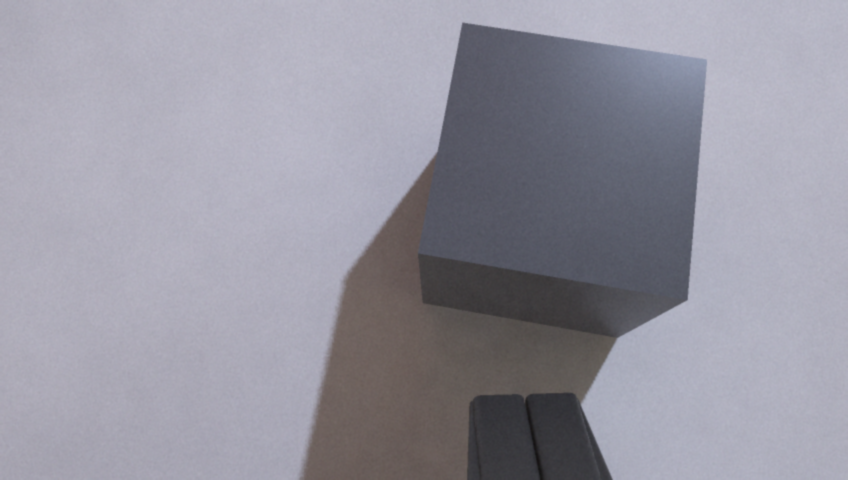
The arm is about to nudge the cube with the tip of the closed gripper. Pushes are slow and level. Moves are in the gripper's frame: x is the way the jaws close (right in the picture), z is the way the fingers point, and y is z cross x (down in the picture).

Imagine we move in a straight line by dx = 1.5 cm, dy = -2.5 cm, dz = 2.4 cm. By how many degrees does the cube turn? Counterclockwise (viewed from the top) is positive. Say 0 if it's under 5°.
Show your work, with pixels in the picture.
The push goes from [522, 425] to [584, 251].
In the picture, it goes mostly up.
The center of mass is at [547, 195]. Projected to the push's height, it's at [555, 178].
The push's line passes right of the center of mass.
Pushing up, right of the center of mass, turns it counterclockwise.
Answer: 14
